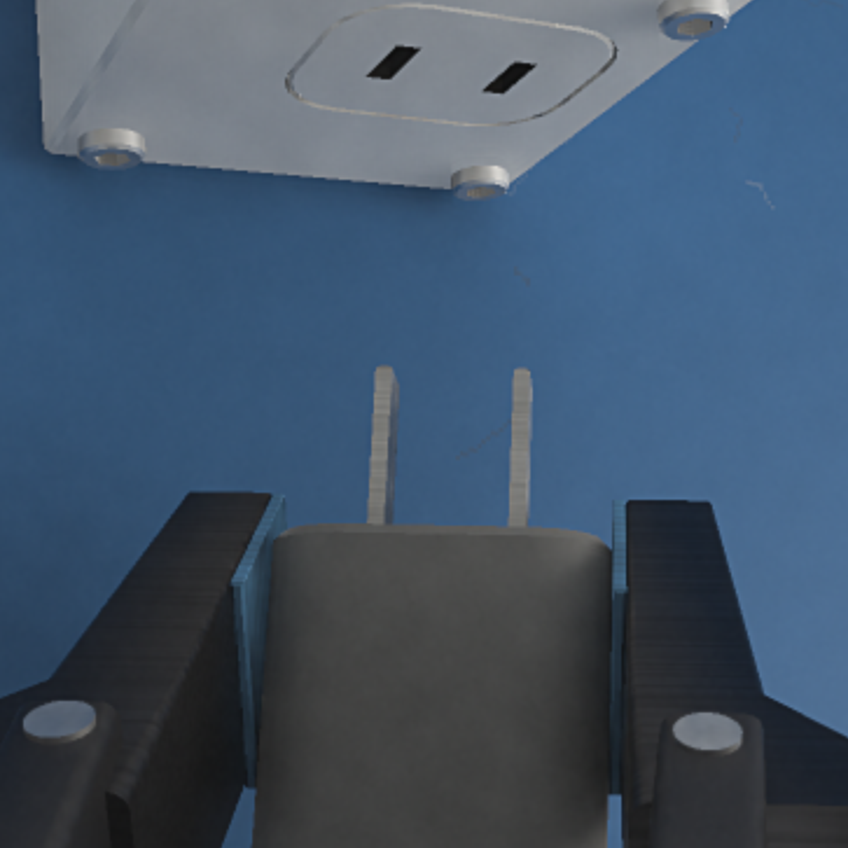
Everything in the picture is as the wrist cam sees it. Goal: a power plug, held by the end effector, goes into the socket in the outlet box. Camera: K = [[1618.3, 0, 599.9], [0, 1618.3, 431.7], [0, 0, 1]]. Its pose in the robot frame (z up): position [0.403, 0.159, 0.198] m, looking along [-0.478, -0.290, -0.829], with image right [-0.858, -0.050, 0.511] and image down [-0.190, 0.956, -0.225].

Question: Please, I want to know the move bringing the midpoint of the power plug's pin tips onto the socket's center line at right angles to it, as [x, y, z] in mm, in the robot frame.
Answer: [-3.0, -0.6, -0.1]
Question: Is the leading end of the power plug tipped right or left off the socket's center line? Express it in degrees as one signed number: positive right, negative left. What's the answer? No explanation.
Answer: 8
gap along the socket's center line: 0.0312 m
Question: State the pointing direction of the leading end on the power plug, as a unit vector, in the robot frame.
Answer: [0.05, -1.00, 0.02]
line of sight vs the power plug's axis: 74°
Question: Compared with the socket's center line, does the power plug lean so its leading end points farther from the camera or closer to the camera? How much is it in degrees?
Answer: 3° farther
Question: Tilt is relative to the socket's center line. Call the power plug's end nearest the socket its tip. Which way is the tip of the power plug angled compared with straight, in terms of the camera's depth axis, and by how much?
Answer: Away from the camera, 3°
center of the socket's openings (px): (452, 70)
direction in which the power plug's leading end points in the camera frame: [0.02, -0.97, 0.25]
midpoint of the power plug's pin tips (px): (455, 375)
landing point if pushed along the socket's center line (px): (424, 66)
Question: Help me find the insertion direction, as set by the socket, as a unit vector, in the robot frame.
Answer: [0.19, -0.98, 0.00]
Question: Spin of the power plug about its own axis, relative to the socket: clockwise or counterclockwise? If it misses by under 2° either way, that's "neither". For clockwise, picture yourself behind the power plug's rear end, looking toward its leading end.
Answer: counterclockwise
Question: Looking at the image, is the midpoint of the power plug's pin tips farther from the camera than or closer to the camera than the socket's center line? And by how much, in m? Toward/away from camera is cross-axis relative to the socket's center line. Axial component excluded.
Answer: 0.0015 m closer
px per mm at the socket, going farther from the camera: 4.2
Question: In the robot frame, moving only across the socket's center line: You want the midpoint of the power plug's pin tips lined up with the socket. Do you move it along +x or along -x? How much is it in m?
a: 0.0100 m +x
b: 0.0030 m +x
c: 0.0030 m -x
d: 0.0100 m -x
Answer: c
